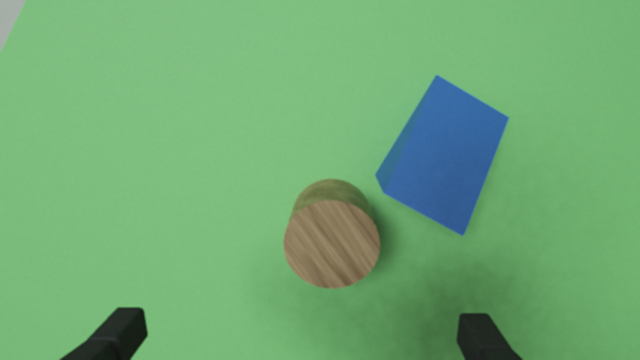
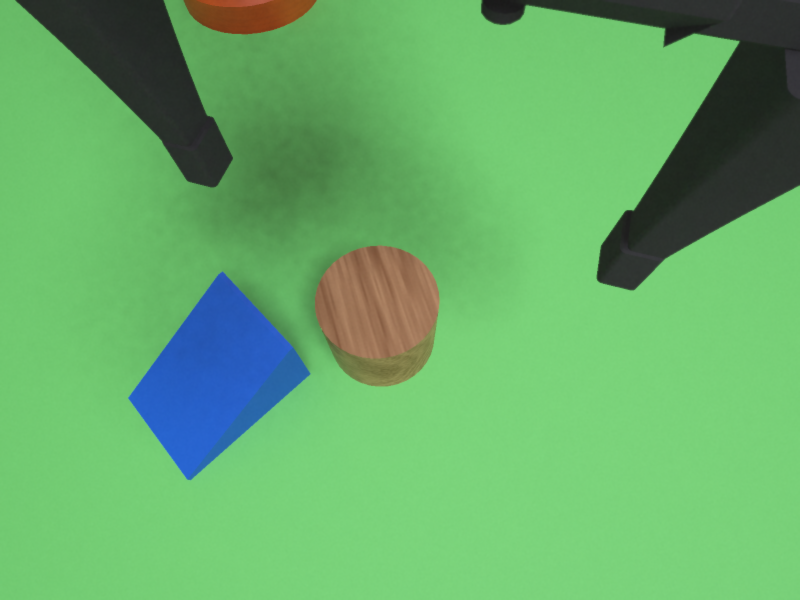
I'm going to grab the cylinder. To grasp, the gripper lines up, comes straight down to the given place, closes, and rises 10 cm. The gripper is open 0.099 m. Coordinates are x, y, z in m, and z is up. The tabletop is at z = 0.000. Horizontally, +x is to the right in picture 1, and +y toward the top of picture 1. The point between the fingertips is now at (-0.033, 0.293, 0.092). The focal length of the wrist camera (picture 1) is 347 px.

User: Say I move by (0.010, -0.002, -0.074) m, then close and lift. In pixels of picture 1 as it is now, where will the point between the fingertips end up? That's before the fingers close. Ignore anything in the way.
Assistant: (332, 234)

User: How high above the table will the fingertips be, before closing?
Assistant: 0.018 m

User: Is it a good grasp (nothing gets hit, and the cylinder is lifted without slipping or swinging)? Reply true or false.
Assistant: true

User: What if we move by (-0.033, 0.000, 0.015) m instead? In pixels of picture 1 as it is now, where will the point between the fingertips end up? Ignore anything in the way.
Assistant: (176, 358)

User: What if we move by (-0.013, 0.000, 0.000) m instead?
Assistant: (258, 324)
